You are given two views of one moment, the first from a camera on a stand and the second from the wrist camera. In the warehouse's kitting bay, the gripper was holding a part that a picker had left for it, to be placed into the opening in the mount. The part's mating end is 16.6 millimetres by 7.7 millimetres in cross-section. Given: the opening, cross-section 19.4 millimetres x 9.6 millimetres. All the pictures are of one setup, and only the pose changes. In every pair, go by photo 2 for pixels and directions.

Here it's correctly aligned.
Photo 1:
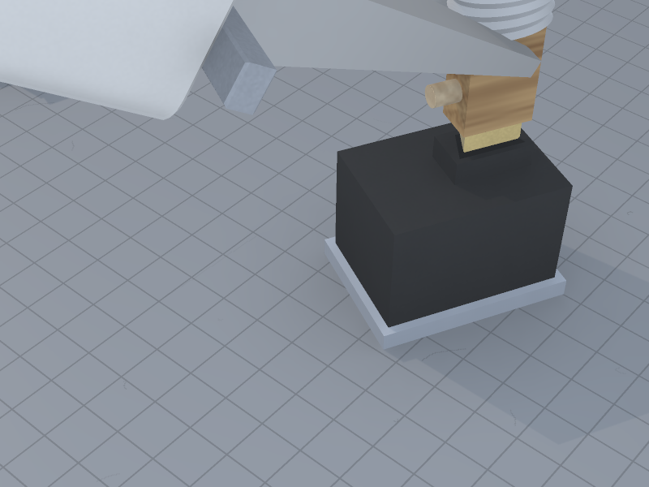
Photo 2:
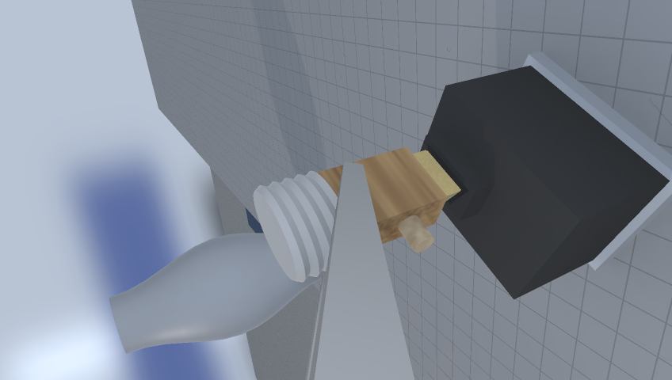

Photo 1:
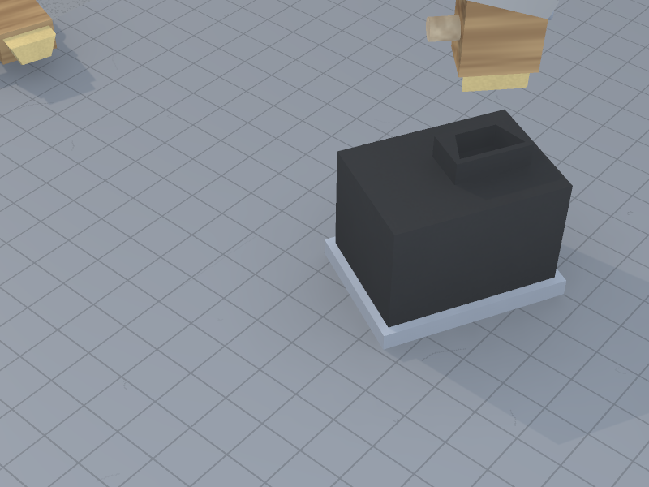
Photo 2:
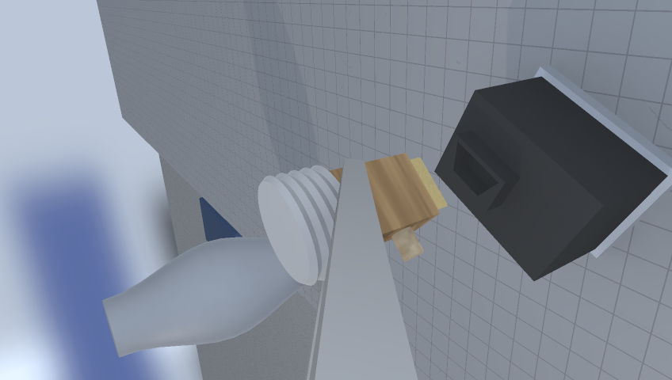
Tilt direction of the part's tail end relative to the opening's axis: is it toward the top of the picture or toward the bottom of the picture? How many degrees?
Up, 1 degree
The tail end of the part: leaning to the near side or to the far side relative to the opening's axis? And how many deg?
Near side, 7 degrees
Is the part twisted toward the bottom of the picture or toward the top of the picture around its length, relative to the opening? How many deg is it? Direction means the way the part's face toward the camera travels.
Down, 17 degrees
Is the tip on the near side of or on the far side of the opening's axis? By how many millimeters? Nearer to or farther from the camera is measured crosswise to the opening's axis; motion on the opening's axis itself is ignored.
0 mm

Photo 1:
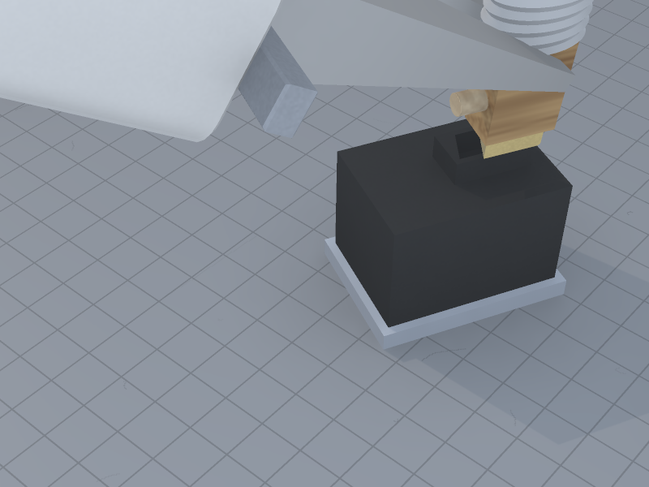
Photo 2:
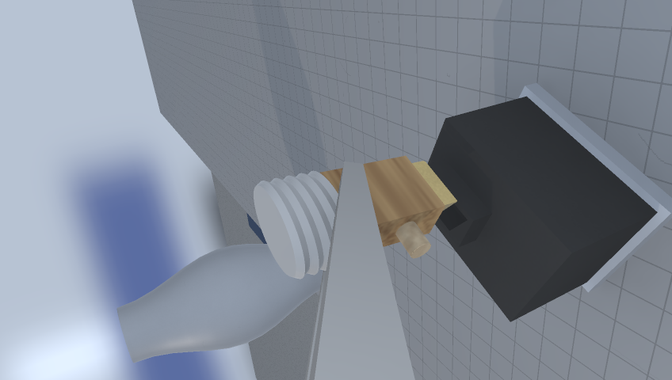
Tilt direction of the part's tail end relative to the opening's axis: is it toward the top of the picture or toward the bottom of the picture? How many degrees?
Up, 4 degrees
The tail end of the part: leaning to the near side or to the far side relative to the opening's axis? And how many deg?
Near side, 5 degrees
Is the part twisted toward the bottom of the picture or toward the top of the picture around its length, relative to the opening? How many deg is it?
0 degrees
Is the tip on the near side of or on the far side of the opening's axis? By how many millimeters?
Near side, 4 mm
